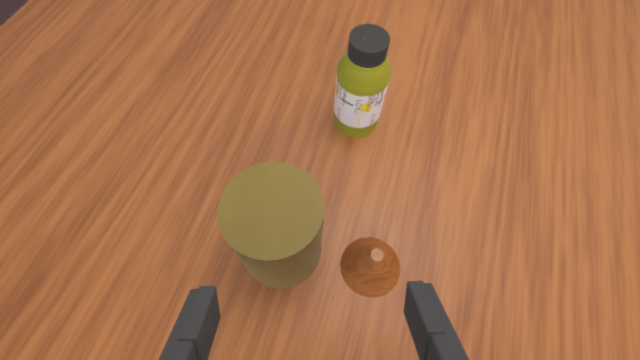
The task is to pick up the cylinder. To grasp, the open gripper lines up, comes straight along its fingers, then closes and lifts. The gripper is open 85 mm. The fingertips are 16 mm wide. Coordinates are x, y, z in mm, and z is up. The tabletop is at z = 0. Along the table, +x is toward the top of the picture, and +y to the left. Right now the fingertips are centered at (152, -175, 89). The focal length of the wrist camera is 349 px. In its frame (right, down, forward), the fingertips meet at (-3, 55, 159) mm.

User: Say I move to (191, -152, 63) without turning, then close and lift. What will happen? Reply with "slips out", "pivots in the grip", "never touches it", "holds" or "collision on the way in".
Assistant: holds

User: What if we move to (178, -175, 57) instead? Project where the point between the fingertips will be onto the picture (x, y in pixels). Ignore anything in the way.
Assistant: (313, 261)

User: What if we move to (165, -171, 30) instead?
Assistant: (305, 292)

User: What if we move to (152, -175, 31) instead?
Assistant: (312, 313)

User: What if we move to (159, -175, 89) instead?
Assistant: (312, 284)

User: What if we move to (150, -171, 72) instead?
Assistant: (303, 308)

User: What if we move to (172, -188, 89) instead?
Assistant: (340, 256)

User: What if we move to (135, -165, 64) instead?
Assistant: (290, 342)

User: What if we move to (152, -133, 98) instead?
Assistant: (215, 296)
